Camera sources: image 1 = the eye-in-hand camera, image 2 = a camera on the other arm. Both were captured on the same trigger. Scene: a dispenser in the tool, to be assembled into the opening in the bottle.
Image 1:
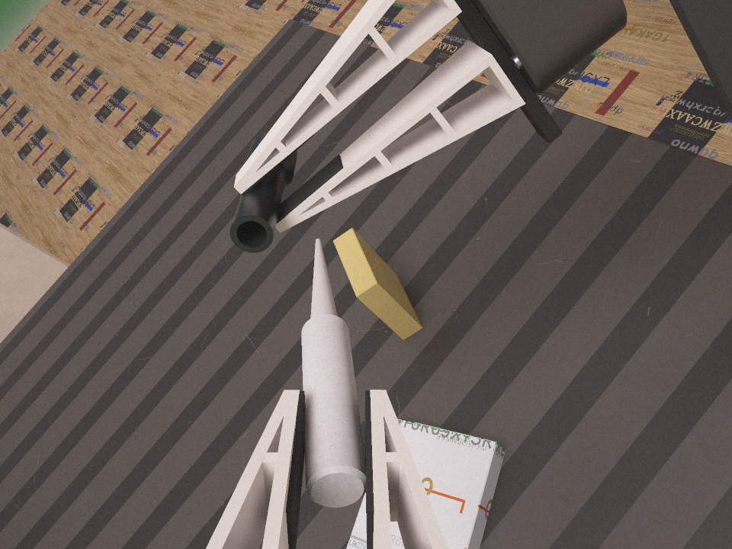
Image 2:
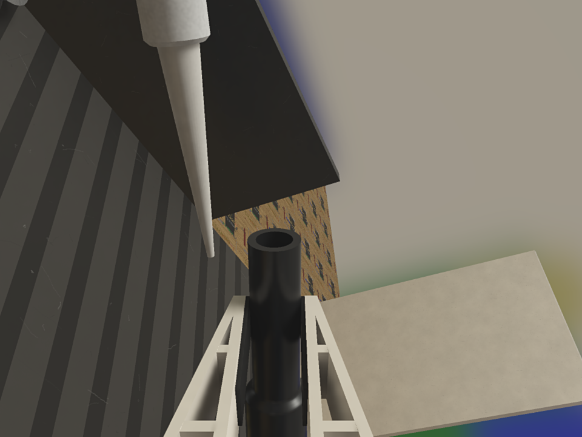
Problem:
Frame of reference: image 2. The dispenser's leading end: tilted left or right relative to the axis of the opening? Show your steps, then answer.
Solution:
Leading end at (210, 255)
50 mm back along its center line: (177, 38)
If it were straight, that would be at (195, 36)
The difference has a component of 17.3 px left
At about 5.06 px/mm, that's 17.3 / 5.06 = 3.4 mm
Its rear end leans asin(3.4 / 50) = 4° that way, so its leading end points right
Final answer: Right
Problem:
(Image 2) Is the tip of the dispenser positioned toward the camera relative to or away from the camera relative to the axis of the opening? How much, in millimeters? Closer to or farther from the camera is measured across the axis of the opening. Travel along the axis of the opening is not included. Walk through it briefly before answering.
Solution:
Image 2: leading end at (210, 255), opening at (274, 239)
Image 1: leading end at (318, 240), opening at (251, 234)
Let g be the gap along the axis, d the offset away from image 2's camera, and s the offset to the right in image 2
s ≈ -16.4 mm
In image 2 it looks -3.7 mm out along the axis: 0.9 g + 0.43 d + 0.03 s = -3.7
In image 1 it looks -3.9 mm out along the axis: 0.51 g + 0.77 d - 0.39 s = -3.9
Solving: g = 4.1 mm, d = -16.1 mm
Final answer: Toward, 16.1 mm
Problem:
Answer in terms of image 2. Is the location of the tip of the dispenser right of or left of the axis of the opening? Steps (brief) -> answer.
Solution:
Leading end at (210, 255), opening at (274, 239)
Gap along the axis ≈ 4.1 mm
Pushed straight in, it lands at (211, 270)
Its miss has a component of 63.4 px left
Scale that way ≈ 3.86 px/mm
Offset = 63.4 / 3.86 = 16.4 mm
Final answer: Left
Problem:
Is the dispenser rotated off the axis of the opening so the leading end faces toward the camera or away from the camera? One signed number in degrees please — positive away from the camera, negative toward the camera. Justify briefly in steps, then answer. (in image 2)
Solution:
If it were straight, the dispenser would be seen about 63° from end-on
It's seen about 60° from end-on
Its rear end leans 63 - 60 = 3° toward the camera, so its leading end points away from the camera
Final answer: +3
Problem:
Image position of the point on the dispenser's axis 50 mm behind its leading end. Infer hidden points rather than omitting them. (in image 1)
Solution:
(325, 332)
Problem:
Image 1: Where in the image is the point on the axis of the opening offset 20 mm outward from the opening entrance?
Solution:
(243, 265)
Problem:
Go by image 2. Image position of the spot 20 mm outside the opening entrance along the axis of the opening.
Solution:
(273, 169)
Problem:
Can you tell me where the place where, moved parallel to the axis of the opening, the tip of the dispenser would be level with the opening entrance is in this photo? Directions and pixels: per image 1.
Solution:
(318, 234)
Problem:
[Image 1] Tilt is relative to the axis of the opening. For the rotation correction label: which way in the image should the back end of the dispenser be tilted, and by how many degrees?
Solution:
Left, 5°
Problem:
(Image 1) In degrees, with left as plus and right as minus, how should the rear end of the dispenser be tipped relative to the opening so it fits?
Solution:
+5°
